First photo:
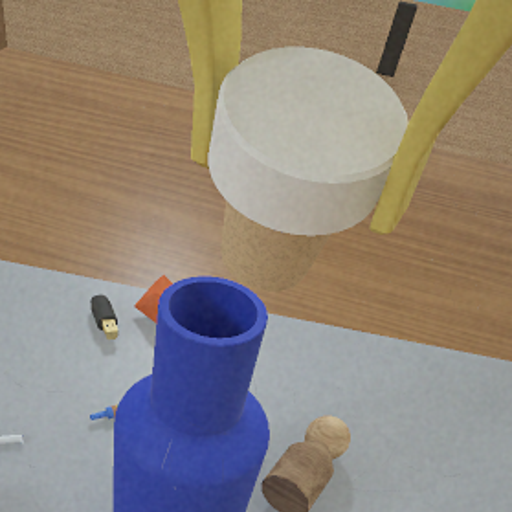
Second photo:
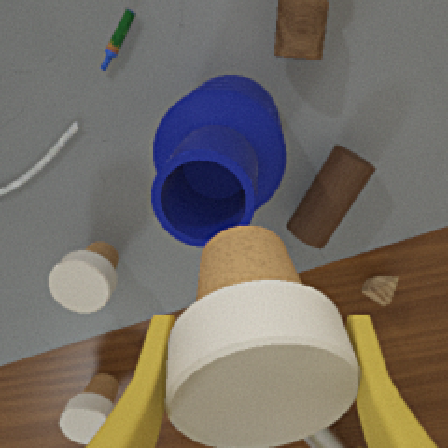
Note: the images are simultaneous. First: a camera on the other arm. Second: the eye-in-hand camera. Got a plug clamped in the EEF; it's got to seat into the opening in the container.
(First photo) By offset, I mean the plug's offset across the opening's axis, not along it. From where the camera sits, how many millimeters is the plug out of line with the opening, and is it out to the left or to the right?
11.9 mm, to the right
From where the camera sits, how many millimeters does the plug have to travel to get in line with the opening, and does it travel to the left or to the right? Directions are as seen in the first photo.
11.9 mm, to the left
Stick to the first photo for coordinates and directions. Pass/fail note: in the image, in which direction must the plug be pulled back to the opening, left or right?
Left
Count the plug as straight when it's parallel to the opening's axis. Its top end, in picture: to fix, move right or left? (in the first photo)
left
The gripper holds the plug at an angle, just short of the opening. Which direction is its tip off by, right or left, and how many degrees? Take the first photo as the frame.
Left, 3 degrees
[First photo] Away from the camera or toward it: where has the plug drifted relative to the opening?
Toward it
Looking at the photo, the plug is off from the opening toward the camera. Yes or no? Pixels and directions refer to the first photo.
Yes
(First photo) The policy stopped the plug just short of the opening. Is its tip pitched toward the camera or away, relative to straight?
Its tip is pitched away from the camera.
